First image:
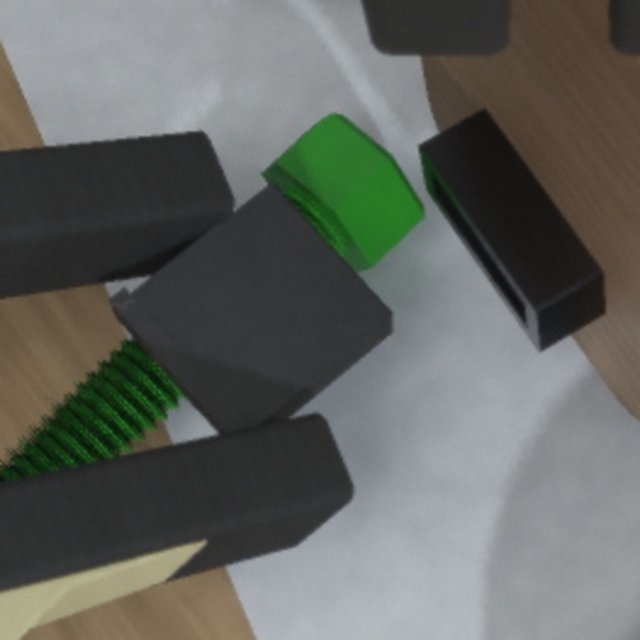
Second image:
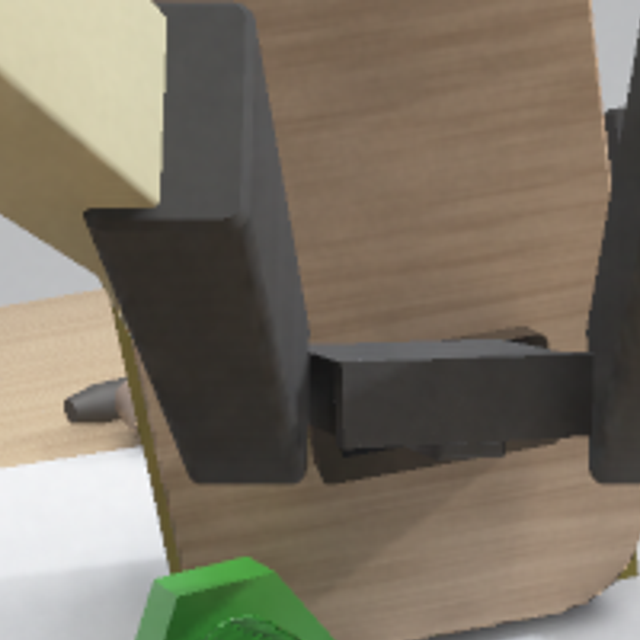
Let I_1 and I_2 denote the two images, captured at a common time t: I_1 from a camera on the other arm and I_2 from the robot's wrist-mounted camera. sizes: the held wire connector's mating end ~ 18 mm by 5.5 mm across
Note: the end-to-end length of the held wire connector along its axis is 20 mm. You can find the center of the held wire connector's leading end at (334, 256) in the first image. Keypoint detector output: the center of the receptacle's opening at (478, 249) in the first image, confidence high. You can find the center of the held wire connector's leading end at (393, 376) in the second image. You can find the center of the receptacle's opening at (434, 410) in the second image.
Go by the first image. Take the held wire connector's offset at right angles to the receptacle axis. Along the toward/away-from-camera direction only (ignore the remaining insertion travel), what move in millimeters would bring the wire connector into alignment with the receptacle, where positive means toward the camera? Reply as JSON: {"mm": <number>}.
{"mm": -2.9}
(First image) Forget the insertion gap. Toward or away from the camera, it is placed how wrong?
Too much toward the camera
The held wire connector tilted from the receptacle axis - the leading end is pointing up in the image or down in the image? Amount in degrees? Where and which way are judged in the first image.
Up, 9°
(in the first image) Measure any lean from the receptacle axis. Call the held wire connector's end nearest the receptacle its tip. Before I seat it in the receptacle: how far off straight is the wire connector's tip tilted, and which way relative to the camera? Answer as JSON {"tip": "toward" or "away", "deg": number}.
{"tip": "away", "deg": 4}
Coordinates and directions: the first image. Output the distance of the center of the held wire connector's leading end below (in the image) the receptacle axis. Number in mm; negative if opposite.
-6.5
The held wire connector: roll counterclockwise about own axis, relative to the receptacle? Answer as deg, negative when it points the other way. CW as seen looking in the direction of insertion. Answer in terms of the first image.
-9
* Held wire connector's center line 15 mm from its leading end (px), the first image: (215, 352)
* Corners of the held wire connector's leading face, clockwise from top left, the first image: (273, 180), (394, 313), (395, 330), (277, 201)
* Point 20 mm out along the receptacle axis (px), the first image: (307, 347)
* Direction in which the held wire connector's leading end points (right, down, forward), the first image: [0.74, -0.63, 0.24]
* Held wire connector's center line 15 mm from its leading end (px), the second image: (452, 394)
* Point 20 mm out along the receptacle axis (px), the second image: (470, 443)
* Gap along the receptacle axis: 13.4 mm
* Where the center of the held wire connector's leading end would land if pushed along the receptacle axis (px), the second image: (375, 358)
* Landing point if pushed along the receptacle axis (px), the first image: (451, 190)
